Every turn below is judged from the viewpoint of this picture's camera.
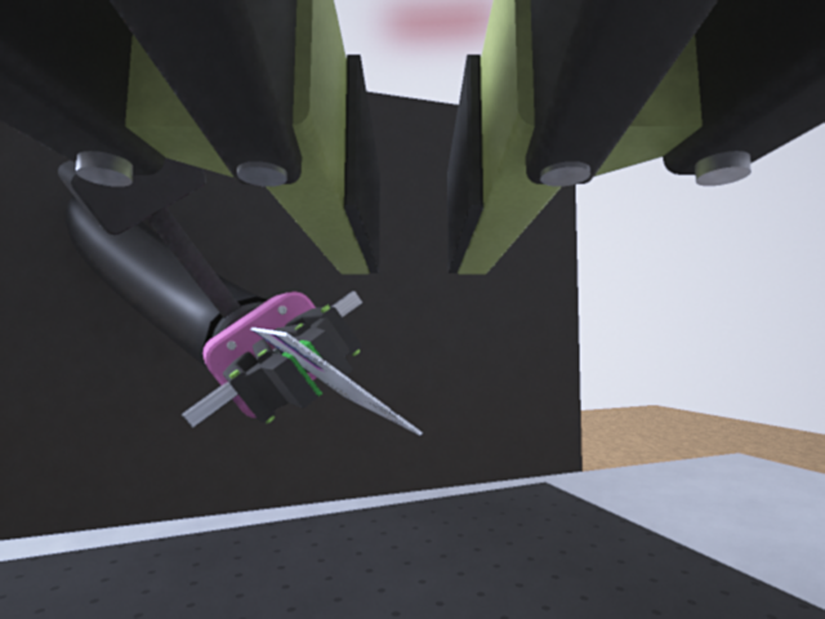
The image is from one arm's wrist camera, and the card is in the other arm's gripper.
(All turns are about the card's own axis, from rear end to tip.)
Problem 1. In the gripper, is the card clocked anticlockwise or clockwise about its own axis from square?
anticlockwise
